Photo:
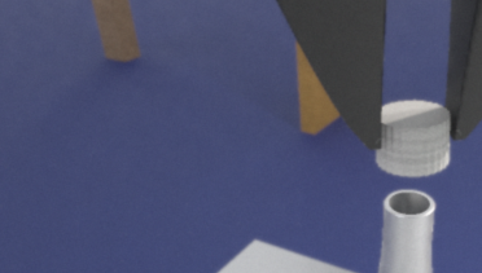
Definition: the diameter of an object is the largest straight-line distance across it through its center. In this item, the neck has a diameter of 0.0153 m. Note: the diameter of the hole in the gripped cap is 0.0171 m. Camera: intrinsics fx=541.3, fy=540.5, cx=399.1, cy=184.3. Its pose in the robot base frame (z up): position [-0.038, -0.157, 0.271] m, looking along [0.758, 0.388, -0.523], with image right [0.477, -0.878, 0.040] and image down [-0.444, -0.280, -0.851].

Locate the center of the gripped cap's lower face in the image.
(412, 159)

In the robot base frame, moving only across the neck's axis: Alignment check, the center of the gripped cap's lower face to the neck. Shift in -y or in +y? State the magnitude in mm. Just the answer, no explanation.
0.3 mm +y

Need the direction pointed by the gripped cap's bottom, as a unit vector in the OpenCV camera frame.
[0.01, 0.87, 0.49]

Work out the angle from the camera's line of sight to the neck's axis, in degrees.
57

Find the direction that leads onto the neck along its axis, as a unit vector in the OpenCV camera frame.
[-0.04, 0.85, 0.52]

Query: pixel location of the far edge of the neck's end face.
(410, 189)

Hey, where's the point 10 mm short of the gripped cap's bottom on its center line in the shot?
(412, 127)

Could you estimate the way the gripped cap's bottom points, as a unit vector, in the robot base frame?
[-0.01, -0.06, -1.00]

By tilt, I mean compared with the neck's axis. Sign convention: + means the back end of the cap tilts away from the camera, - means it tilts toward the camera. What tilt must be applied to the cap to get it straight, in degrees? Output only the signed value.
-2

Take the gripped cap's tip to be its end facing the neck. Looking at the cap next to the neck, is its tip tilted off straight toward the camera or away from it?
Its tip is tilted off toward the camera.

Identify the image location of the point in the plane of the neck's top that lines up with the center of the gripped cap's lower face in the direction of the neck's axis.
(409, 203)

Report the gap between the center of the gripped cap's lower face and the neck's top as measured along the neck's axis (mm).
15.1

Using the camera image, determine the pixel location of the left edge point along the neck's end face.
(384, 201)

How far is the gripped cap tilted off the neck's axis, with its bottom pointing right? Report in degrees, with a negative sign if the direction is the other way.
3

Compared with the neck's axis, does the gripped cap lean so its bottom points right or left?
Right

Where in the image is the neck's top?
(409, 203)
